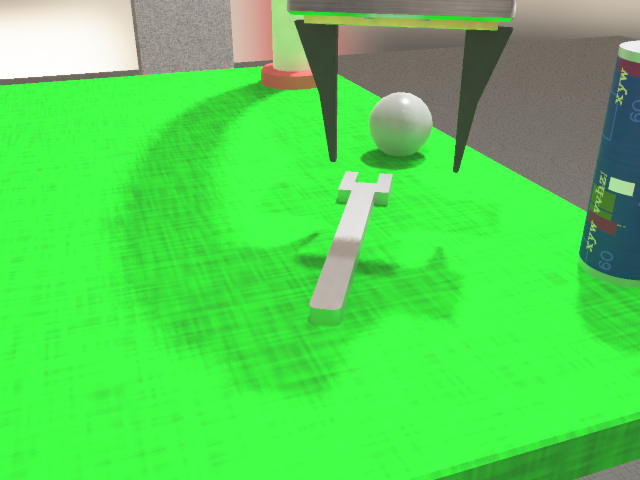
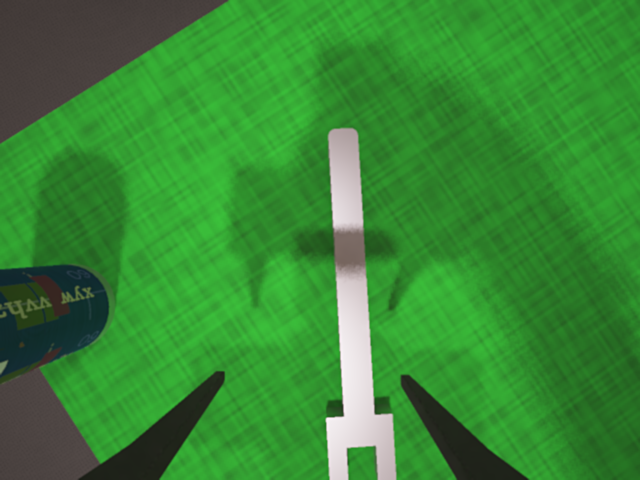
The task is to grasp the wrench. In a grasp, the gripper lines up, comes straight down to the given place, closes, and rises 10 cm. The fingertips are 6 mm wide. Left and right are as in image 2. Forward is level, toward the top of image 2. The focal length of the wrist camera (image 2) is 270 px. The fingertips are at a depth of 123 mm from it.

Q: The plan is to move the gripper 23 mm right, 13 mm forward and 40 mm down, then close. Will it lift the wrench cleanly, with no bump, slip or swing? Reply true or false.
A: true

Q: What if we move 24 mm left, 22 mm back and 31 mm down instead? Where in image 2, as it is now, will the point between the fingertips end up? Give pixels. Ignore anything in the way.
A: (271, 390)

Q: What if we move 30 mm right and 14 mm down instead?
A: (372, 363)

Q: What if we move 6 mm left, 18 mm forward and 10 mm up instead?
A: (298, 346)

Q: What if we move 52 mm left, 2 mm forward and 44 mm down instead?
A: (229, 340)

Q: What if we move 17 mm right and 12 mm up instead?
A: (353, 391)

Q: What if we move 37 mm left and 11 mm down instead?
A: (238, 367)
